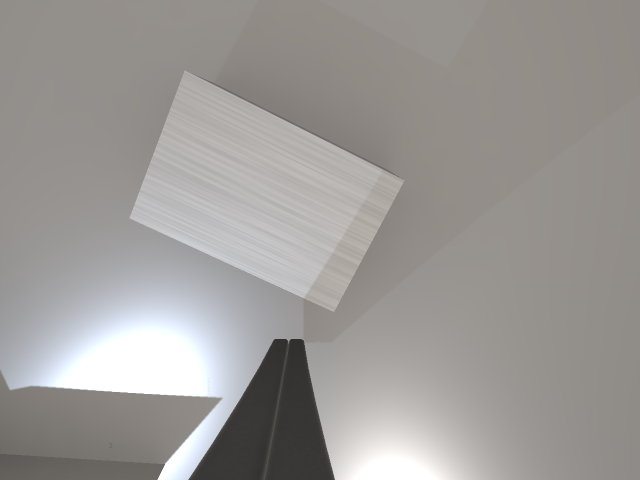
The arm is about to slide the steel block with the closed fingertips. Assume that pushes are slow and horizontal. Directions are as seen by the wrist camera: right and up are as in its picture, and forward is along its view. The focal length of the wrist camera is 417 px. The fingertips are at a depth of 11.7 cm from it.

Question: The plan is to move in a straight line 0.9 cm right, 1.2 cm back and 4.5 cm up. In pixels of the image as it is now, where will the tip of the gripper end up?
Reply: (321, 197)

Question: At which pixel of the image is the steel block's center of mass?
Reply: (271, 192)

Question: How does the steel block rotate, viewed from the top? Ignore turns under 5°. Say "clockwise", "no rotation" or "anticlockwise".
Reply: anticlockwise
